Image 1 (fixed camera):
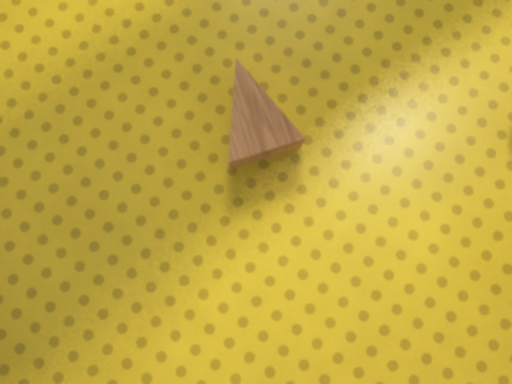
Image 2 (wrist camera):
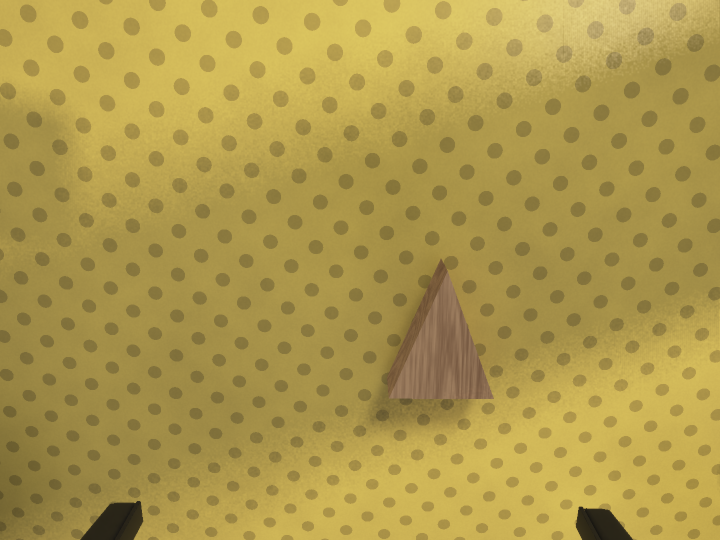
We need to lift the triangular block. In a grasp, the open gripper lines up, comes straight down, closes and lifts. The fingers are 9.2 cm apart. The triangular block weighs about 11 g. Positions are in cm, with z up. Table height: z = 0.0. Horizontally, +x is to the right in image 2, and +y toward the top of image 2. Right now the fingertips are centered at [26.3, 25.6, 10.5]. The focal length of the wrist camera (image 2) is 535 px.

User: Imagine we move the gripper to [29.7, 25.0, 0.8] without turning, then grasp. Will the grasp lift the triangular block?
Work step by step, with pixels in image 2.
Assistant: Open fingertips: [330, 342] and [566, 345]
Their height above the table: 0.8 cm
Way in: clear.
The fingers overlap it by 1.0 cm from their tips.
Width at the pads: 2.6 cm
Once gripped, the pads press on it about 20° from head-on.
Weight: about 11 g
Center of mass: [440, 348], 0.1 cm horizontally from the middle of where it's gripped
The pads can hold that.
Answer: Yes

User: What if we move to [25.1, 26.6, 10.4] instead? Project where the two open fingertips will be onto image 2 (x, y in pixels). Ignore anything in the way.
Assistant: [80, 468] and [521, 473]

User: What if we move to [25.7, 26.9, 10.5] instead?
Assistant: [104, 458] and [553, 464]

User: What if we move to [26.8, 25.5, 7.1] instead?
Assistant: [208, 423] and [543, 427]
